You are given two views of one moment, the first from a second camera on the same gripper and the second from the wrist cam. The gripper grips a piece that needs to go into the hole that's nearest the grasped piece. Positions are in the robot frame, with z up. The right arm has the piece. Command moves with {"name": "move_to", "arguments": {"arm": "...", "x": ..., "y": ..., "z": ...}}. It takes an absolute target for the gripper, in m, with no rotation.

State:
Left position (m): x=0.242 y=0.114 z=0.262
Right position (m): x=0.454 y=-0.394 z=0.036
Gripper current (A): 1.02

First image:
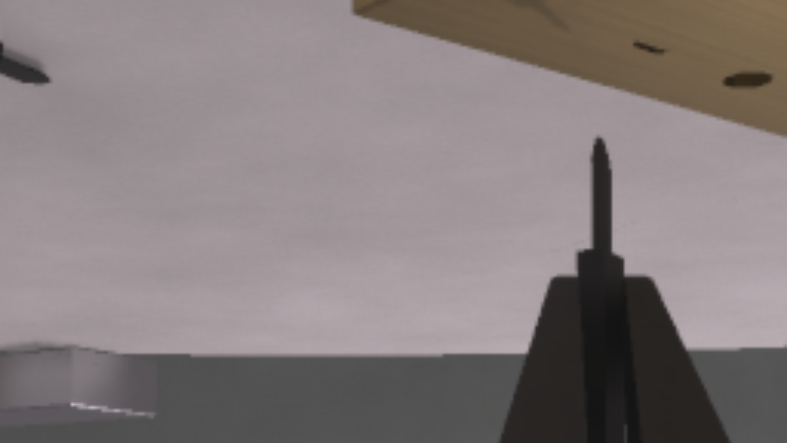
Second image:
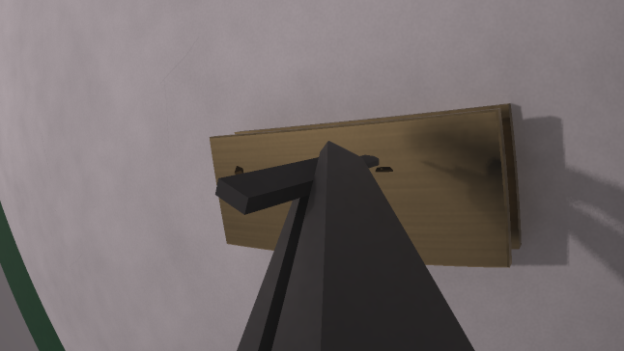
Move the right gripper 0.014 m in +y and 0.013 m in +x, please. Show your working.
Now at x=0.454 y=-0.394 z=0.036
Move by x=0.013 y=0.014 z=0.000
x: 0.454 + 0.013 = 0.467
y: -0.394 + 0.014 = -0.380
z: 0.036 + 0.000 = 0.036
So: {"name": "move_to", "arguments": {"arm": "right", "x": 0.467, "y": -0.380, "z": 0.036}}

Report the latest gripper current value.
1.02 A
